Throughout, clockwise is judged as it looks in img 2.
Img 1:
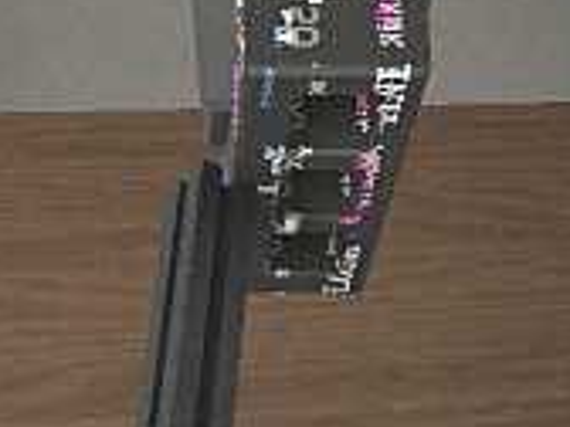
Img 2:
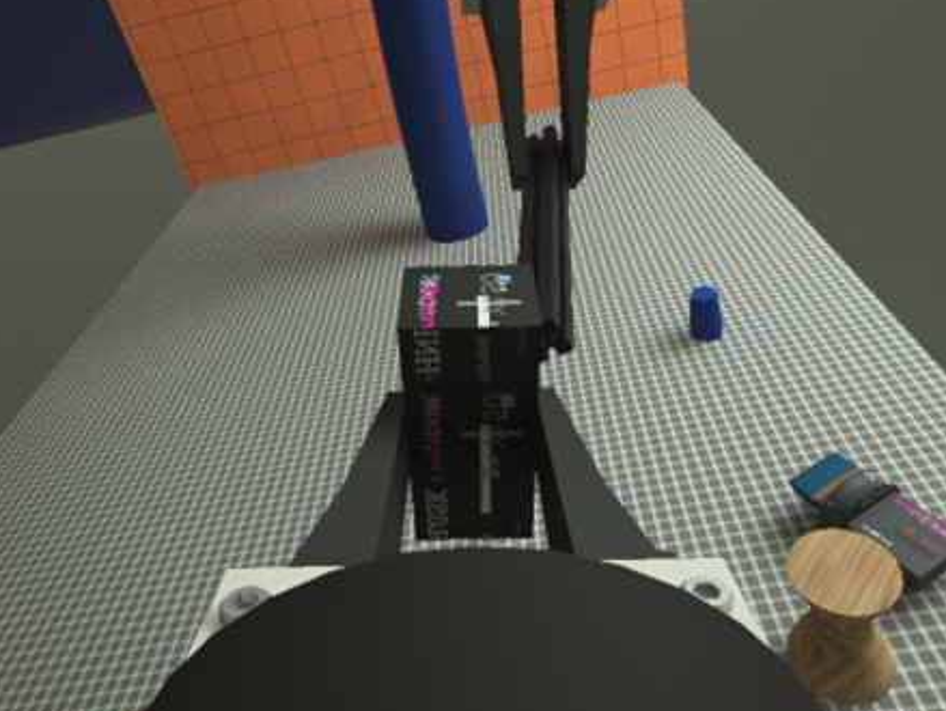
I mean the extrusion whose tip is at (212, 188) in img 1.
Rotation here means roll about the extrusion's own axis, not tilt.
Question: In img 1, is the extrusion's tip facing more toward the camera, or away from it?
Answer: away
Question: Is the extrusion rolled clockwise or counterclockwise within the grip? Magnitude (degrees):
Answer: 31.4° counterclockwise
